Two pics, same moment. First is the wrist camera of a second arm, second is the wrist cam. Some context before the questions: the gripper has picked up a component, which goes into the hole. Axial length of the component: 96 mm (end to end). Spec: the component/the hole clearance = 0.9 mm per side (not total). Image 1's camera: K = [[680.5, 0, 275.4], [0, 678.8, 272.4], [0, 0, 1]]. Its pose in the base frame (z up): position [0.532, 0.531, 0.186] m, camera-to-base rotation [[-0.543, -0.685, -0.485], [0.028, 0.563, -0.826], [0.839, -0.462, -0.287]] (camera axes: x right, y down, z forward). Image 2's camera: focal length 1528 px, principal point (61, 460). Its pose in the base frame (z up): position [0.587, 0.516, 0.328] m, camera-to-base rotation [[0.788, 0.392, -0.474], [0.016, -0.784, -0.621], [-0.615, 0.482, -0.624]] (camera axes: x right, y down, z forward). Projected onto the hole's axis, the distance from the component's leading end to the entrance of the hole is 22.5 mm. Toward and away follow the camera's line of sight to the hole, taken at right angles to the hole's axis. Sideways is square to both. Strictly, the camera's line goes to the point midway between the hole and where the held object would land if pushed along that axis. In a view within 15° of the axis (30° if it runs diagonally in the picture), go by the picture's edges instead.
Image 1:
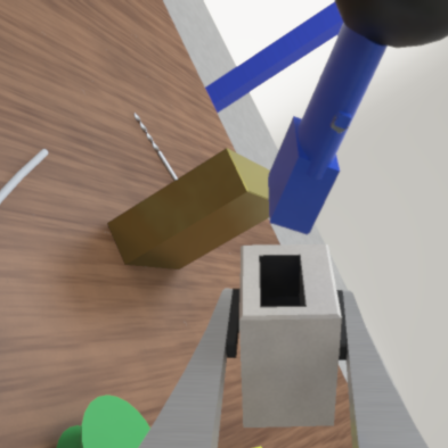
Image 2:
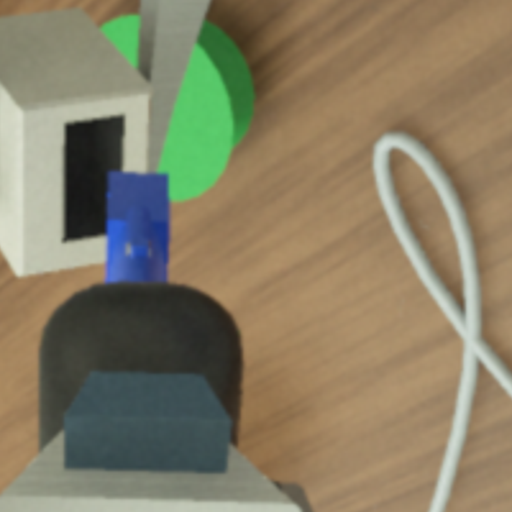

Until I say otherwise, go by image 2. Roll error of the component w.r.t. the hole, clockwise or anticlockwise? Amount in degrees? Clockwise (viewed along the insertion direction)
0 deg

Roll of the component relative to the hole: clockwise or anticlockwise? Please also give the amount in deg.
0 deg

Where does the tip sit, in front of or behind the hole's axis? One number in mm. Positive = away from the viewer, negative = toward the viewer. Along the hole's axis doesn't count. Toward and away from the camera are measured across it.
-2.8

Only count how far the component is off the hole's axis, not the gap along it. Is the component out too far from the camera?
No

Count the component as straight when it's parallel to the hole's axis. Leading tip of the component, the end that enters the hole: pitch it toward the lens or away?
Toward the lens

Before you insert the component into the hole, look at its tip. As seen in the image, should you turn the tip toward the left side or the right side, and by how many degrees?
The left side, 17 degrees
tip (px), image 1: (286, 205)
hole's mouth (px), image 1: (281, 279)
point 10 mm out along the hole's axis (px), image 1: (281, 245)
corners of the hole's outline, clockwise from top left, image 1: (258, 255), (300, 254), (306, 306), (260, 307)
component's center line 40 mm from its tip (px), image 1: (361, 41)
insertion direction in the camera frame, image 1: [0.00, 0.83, 0.56]
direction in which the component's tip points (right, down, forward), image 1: [-0.36, 0.76, 0.53]
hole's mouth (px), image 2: (93, 179)
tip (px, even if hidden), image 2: (136, 229)
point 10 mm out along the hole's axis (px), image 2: (113, 207)
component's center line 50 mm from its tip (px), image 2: (137, 410)
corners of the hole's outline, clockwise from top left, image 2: (63, 122), (125, 113), (120, 233), (62, 243)
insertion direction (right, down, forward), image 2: [-0.33, -0.59, 0.74]
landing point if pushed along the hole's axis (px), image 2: (88, 166)
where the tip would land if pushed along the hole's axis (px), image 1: (285, 285)

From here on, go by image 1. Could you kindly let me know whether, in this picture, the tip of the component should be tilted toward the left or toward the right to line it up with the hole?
The tip should be tilted toward the right.

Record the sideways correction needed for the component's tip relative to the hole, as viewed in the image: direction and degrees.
Right, 21°
